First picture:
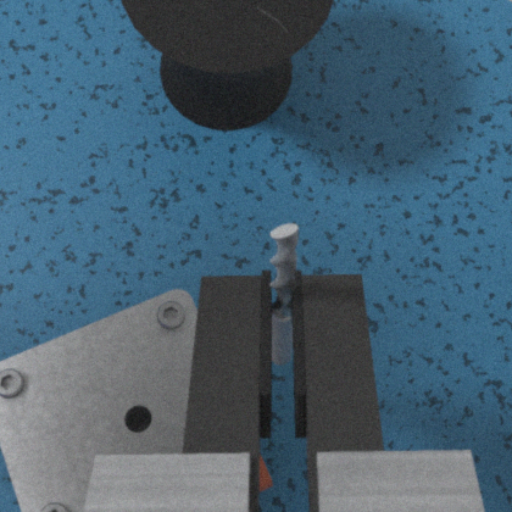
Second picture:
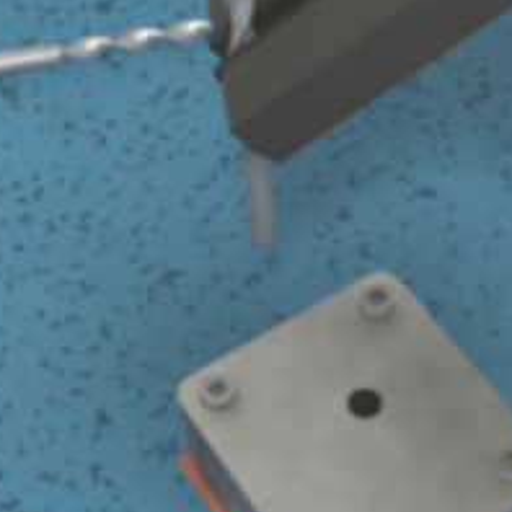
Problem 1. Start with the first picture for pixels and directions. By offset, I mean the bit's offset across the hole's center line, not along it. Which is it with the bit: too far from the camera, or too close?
Too far from the camera, 2.7 mm.
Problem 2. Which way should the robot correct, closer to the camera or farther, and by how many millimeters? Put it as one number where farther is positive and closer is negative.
-2.7 mm
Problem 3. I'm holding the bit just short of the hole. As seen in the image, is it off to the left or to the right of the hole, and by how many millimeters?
To the right, 30.7 mm
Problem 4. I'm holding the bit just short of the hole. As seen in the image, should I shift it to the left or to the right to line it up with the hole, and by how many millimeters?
To the left, 30.7 mm
